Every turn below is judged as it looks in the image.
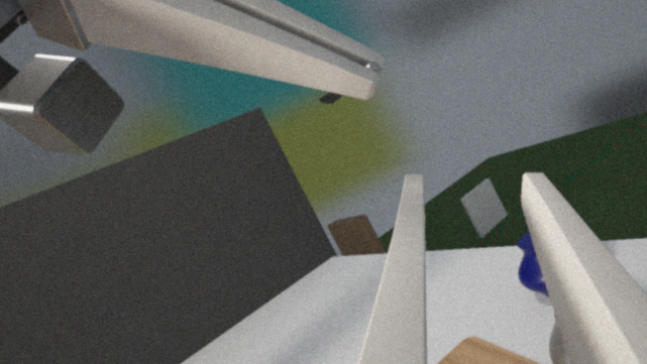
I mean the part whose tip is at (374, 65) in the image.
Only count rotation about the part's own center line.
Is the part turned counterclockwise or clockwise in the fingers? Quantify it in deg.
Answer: 27° counterclockwise
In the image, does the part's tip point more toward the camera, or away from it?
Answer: Toward
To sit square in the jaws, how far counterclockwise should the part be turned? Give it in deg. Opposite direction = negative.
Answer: -27
